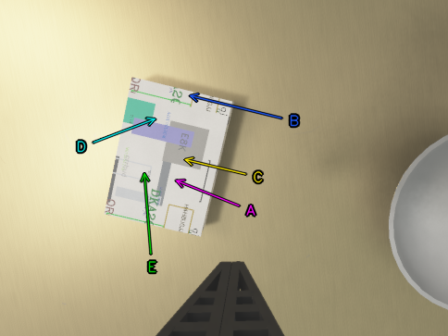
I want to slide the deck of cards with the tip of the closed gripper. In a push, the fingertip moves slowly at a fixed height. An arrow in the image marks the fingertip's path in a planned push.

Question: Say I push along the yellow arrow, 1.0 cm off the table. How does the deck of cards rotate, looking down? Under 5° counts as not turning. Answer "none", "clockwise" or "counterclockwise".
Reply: none

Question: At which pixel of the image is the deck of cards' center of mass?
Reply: [171, 156]
